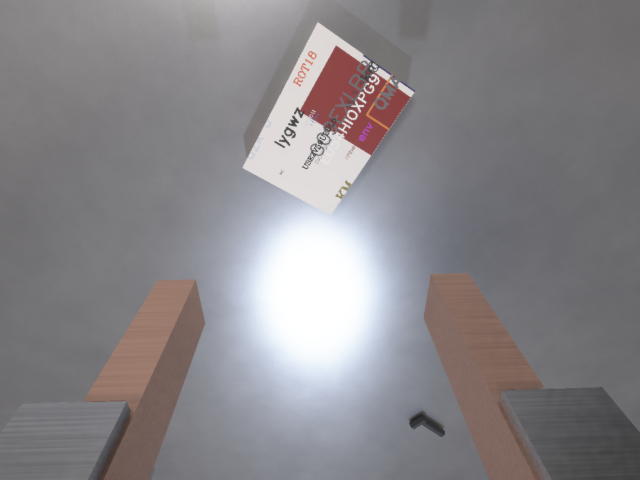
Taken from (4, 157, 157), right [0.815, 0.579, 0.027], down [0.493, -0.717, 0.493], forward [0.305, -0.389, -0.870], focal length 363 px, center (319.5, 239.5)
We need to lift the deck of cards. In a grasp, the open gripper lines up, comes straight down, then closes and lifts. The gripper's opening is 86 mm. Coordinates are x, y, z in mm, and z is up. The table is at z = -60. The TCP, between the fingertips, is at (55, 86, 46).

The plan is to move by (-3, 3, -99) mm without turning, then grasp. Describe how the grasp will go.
It slips out as the fingers close.
